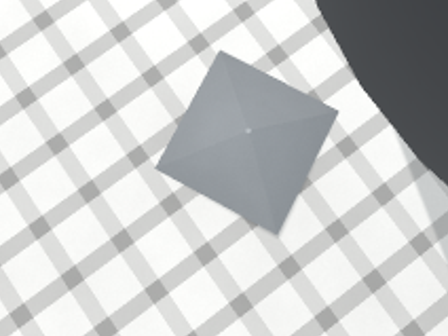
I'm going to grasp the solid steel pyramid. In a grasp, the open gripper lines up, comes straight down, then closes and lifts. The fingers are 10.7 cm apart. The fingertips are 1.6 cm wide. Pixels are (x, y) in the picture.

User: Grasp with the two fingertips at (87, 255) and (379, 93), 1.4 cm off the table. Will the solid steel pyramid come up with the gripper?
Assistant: No.
